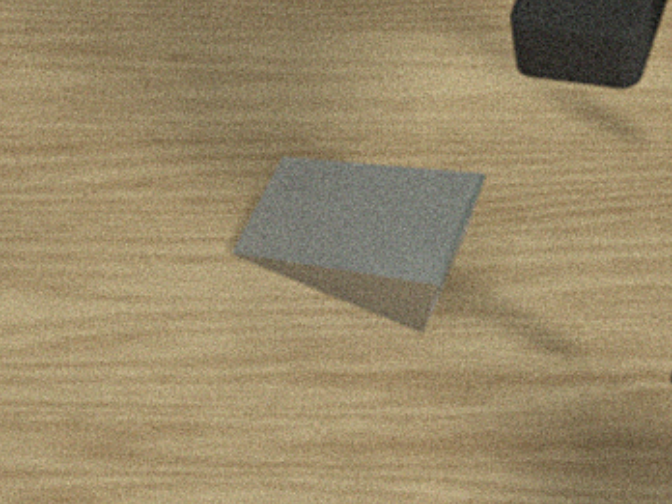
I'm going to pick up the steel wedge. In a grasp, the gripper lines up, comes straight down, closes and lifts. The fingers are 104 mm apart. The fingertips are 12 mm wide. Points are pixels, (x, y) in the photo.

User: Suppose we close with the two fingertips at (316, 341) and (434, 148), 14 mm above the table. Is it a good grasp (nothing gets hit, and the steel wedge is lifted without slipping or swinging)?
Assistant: Yes
